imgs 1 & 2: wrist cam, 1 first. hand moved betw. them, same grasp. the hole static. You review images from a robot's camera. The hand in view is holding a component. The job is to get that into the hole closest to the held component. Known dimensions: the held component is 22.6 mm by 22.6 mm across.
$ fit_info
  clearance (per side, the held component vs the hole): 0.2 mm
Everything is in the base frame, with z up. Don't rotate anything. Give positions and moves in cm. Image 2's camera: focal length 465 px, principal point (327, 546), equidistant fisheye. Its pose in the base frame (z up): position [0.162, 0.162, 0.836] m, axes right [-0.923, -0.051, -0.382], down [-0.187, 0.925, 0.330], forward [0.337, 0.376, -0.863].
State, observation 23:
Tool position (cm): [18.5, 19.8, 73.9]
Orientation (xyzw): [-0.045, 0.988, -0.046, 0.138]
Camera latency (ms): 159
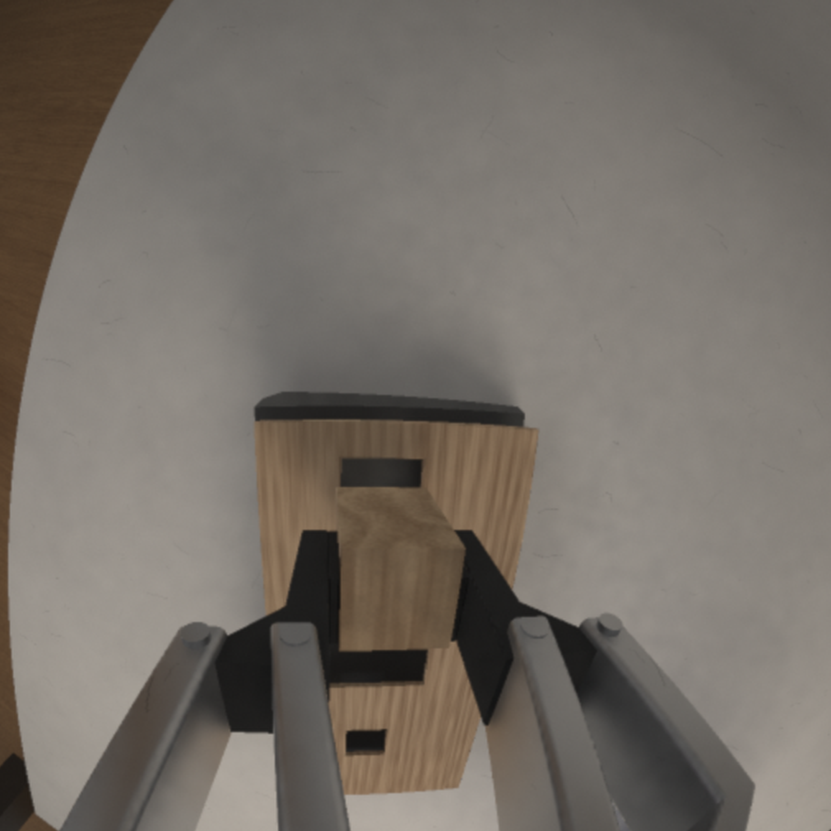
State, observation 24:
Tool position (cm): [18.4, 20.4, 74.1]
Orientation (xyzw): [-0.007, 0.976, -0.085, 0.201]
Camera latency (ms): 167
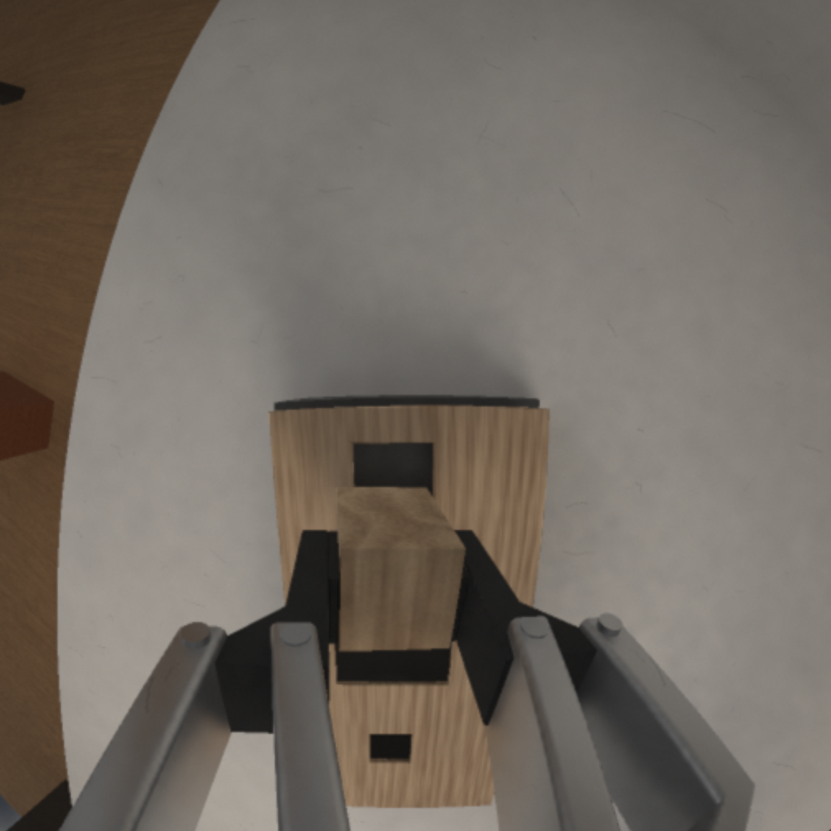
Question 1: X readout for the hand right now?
18.4
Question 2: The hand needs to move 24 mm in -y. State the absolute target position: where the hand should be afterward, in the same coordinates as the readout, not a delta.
[18.4, 18.0, 74.1]
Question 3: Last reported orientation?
[-0.007, 0.976, -0.085, 0.201]
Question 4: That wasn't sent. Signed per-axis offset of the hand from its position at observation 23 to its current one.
[-0.1, 0.6, 0.2]
